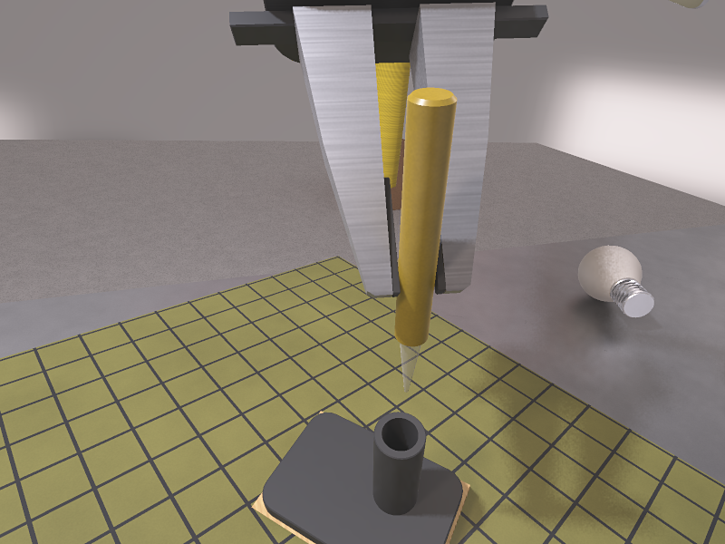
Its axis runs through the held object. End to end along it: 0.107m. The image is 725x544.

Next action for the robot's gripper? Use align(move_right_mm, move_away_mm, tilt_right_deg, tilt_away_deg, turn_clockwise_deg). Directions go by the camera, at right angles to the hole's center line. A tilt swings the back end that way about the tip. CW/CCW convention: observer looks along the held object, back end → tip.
align(-1.1, -1.1, 0, 0, 0)
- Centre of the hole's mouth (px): (399, 434)
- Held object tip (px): (406, 390)
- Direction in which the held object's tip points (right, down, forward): [0.01, 0.78, 0.62]
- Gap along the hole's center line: 27.4 mm
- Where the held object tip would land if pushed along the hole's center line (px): (402, 431)
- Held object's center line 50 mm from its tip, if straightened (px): (415, 288)
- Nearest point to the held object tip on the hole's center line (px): (403, 392)
